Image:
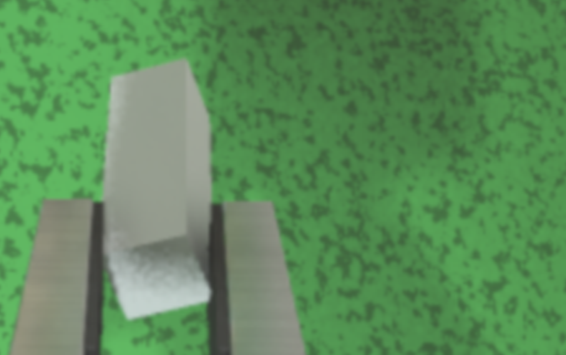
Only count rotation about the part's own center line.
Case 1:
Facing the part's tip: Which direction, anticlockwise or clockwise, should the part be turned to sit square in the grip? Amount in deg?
anticlockwise, 20°
